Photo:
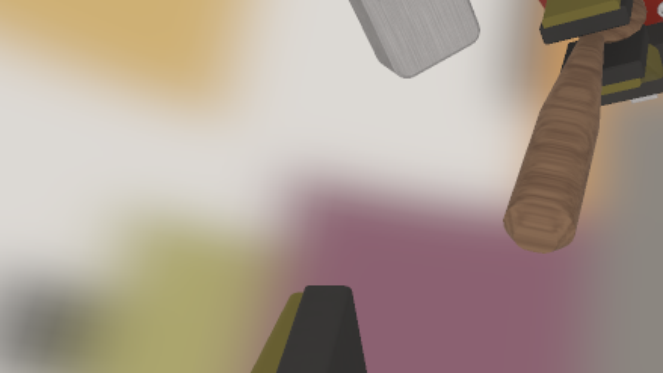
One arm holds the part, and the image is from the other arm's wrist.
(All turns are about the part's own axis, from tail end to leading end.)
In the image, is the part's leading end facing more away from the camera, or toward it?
Toward
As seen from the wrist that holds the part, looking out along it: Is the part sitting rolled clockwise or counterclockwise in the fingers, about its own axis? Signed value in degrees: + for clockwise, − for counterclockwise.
-25.5
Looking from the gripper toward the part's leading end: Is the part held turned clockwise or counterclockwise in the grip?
Counterclockwise
